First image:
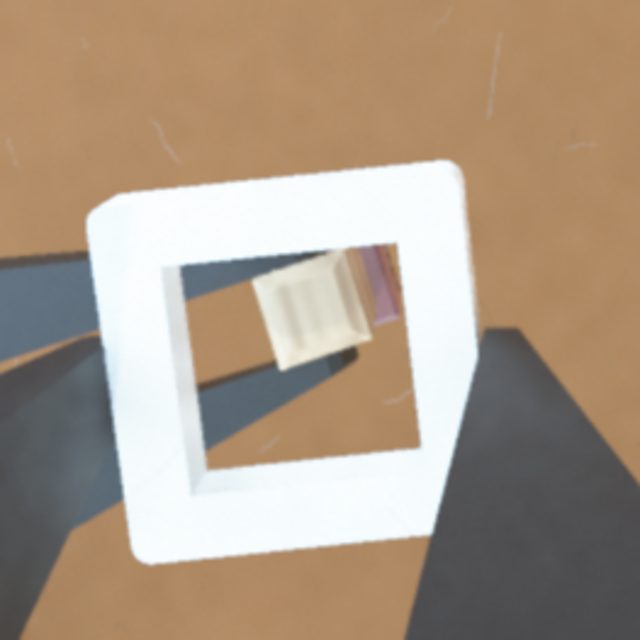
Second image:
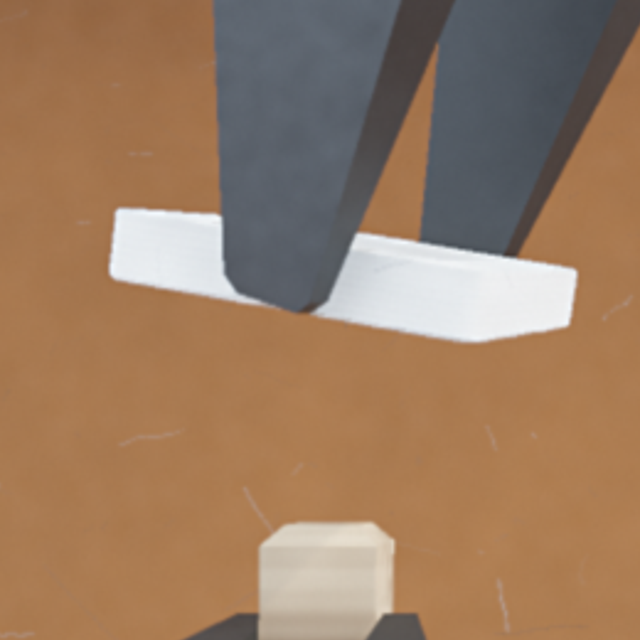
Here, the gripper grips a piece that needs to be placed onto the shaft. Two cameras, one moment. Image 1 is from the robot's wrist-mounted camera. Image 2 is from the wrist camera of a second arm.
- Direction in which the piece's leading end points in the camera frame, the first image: [-0.01, -0.10, 1.00]
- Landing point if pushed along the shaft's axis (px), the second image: [356, 524]
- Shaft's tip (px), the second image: [329, 524]
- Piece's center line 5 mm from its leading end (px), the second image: [367, 243]
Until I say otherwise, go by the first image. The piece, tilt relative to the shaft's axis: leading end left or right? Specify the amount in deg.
Right, 6.9°
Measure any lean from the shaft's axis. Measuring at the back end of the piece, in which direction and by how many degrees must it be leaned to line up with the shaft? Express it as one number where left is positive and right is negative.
-6.9°
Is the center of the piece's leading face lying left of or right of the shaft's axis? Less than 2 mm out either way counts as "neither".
neither
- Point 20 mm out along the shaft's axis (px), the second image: [332, 276]
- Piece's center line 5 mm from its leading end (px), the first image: [293, 369]
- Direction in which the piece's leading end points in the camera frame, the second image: [-0.16, 0.98, 0.11]
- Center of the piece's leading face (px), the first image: [305, 350]
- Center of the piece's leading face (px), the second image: [359, 304]
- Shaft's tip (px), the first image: [311, 310]
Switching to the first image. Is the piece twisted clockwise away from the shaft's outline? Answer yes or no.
Yes
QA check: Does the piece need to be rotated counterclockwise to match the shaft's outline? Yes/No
Yes
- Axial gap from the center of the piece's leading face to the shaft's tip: 17.7 mm
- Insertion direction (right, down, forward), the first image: [-0.14, 0.11, 0.98]
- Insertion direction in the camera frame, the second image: [0.00, 1.00, -0.07]
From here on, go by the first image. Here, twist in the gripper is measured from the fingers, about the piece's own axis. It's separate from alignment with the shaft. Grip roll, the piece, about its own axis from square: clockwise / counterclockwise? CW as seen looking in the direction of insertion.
Counterclockwise
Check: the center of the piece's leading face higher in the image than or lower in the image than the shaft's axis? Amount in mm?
Lower, 2.1 mm
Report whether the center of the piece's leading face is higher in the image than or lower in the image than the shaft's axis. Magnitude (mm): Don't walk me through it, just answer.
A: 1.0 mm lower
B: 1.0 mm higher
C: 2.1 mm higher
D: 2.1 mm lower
D
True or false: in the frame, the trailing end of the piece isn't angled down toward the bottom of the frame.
False
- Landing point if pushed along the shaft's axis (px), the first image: [317, 333]
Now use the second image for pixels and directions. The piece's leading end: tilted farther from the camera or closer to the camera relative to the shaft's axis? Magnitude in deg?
Farther, 11.8°
